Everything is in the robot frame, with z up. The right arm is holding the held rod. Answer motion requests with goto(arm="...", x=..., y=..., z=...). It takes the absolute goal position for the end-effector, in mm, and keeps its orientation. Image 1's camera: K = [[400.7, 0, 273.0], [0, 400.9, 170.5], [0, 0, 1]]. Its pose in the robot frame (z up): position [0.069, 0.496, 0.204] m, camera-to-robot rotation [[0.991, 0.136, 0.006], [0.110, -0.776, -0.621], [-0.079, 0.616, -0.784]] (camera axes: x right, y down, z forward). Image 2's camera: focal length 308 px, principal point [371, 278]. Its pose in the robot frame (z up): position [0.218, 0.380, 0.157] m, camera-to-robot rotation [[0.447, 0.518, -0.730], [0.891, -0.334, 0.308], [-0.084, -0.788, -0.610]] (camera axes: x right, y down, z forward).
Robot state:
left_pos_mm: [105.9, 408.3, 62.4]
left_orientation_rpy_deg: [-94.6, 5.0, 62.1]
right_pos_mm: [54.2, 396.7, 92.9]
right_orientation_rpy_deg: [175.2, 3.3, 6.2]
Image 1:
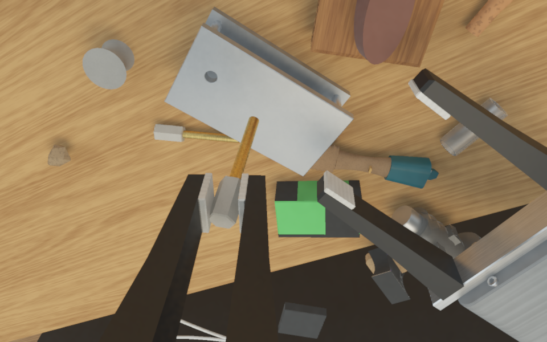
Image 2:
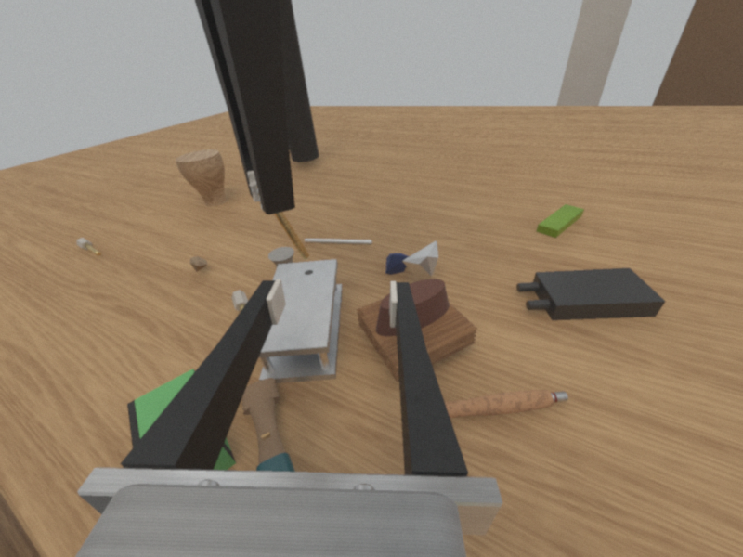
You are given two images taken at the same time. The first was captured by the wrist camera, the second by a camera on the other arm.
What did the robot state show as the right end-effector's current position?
[54.2, 396.7, 92.9]
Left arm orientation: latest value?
[-94.6, 5.0, 62.1]
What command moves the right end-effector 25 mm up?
goto(arm="right", x=54.2, y=396.7, z=117.9)
